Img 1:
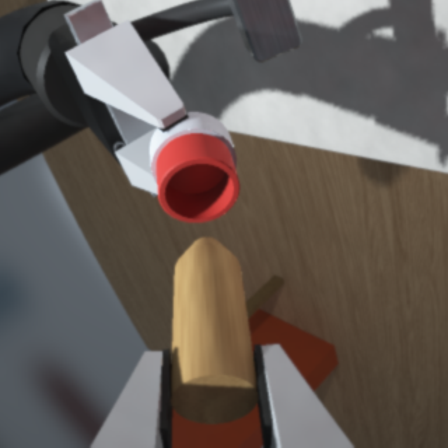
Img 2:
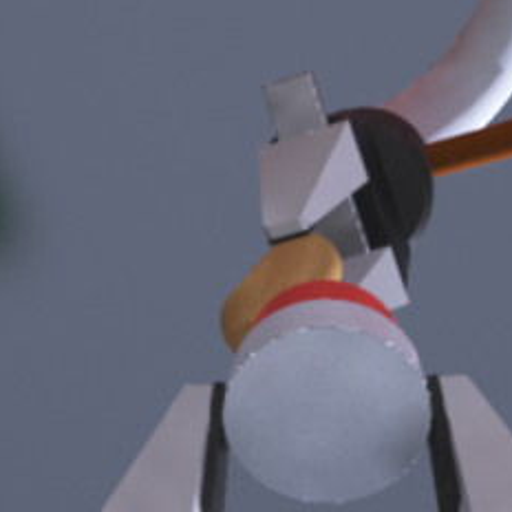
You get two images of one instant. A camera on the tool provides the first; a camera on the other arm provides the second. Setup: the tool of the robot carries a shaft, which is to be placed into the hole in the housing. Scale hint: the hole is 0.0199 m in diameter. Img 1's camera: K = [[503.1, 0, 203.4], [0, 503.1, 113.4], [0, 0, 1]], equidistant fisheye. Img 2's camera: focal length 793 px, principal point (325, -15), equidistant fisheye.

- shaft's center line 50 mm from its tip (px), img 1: (214, 388)
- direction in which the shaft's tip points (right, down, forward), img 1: [-0.03, -0.36, 0.93]
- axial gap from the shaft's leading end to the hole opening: 11 mm
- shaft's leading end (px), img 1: (206, 248)
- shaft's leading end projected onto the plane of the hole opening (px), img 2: (249, 368)
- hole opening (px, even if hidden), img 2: (324, 349)
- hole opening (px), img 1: (199, 192)
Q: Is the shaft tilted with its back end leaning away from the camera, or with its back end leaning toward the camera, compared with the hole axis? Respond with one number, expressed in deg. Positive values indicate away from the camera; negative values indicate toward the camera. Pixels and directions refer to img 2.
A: +2
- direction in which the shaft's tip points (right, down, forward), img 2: [-0.13, -0.10, -0.99]
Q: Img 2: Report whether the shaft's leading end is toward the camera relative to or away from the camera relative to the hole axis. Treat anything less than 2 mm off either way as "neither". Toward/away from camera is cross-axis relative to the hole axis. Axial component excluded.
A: away
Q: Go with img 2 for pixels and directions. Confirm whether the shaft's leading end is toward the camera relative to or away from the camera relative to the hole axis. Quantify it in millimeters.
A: away, 5 mm
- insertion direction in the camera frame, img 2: [0.02, -0.05, -1.00]
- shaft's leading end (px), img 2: (254, 343)
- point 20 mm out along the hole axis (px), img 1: (208, 239)
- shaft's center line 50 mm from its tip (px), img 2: (301, 270)
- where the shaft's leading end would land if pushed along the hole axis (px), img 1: (202, 224)
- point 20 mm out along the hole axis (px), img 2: (323, 306)
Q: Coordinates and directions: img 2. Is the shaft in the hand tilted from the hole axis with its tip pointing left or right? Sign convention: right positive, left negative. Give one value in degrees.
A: -9
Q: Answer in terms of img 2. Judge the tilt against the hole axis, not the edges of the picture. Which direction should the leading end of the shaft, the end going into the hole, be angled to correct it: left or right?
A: right
